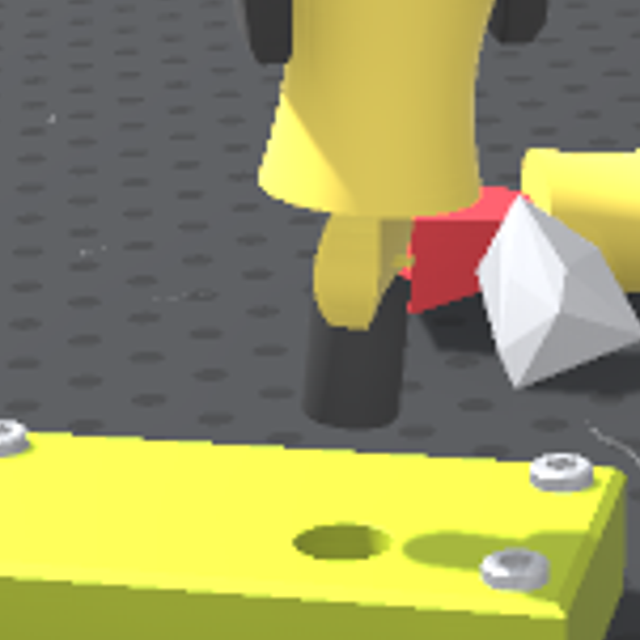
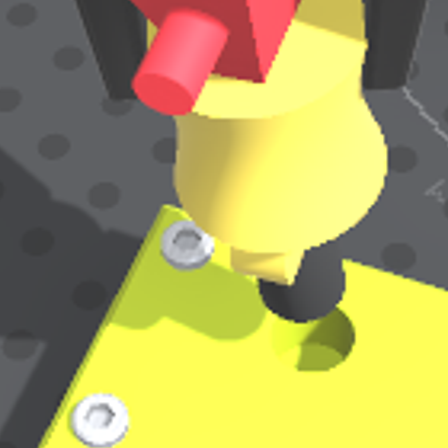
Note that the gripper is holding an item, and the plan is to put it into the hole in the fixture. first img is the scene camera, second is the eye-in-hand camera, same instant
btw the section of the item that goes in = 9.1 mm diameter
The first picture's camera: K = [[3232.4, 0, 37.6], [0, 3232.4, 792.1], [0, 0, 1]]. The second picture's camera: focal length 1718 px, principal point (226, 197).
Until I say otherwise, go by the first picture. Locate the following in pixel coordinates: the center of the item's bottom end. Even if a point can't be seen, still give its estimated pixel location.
(350, 413)

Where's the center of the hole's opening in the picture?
(343, 541)

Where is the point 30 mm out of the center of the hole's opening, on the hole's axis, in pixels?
(338, 233)

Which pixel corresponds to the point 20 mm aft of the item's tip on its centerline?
(368, 203)

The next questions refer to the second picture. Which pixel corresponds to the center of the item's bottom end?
(303, 287)

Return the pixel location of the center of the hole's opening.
(312, 335)

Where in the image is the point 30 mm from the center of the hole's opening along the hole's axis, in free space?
(312, 174)

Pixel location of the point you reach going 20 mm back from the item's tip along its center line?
(281, 174)

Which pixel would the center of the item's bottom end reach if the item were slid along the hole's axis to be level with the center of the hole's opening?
(303, 346)

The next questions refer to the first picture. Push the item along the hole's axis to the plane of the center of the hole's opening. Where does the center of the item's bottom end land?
(351, 534)

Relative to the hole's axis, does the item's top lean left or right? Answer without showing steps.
right

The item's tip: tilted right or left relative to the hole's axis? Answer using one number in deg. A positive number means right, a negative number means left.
-6

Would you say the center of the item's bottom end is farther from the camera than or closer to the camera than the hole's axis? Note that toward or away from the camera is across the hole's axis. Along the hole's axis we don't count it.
farther

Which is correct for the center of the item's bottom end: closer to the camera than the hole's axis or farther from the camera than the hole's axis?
farther

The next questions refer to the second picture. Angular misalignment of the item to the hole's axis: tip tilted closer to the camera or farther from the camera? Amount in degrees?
0 deg

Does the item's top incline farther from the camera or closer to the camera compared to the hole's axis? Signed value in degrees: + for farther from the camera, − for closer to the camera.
0
